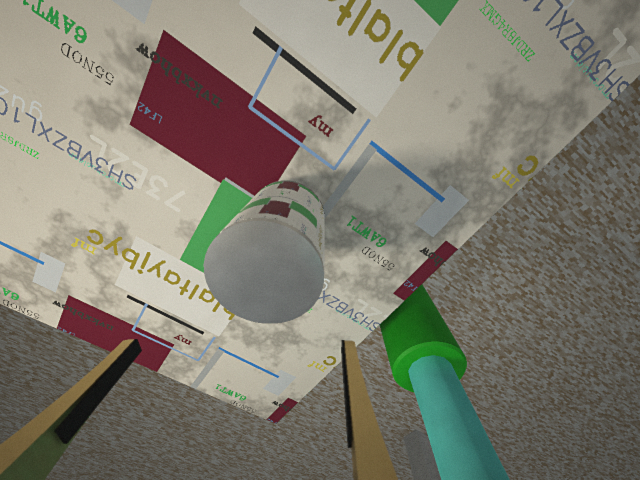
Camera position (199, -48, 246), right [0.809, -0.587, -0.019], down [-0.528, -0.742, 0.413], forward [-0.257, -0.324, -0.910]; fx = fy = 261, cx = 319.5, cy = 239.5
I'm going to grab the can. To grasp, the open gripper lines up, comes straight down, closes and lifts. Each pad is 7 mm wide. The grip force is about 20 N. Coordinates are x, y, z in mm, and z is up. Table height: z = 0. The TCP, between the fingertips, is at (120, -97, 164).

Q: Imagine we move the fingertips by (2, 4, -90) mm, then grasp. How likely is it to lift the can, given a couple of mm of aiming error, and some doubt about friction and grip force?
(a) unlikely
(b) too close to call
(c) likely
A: c

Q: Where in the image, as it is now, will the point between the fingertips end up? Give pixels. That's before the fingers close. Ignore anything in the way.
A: (274, 244)

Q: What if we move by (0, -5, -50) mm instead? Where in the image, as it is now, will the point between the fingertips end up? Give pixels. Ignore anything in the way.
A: (270, 286)

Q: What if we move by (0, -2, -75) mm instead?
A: (274, 261)
